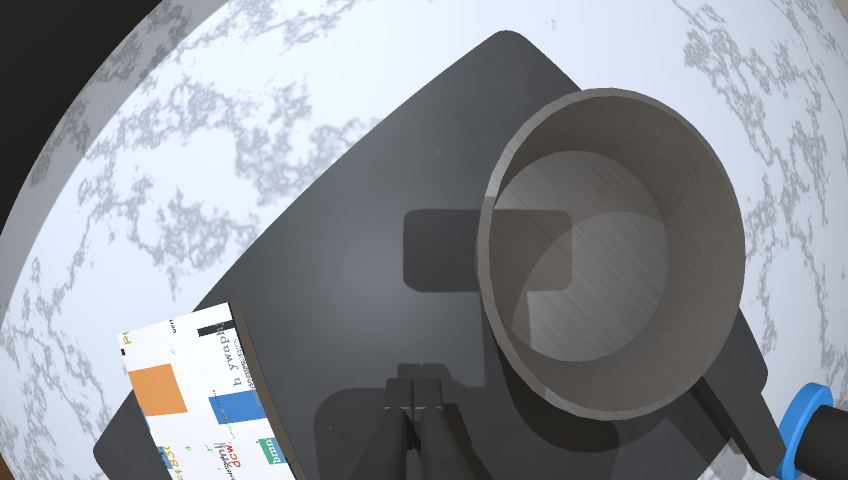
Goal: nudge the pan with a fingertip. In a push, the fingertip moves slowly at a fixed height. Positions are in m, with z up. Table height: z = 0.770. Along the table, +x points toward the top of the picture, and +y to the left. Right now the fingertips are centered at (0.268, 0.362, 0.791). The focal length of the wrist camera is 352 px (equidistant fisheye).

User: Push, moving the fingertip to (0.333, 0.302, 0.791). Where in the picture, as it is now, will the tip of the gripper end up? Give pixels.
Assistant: (564, 232)

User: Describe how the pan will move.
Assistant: It slides, and turns clockwise by about 25° (seen from above).
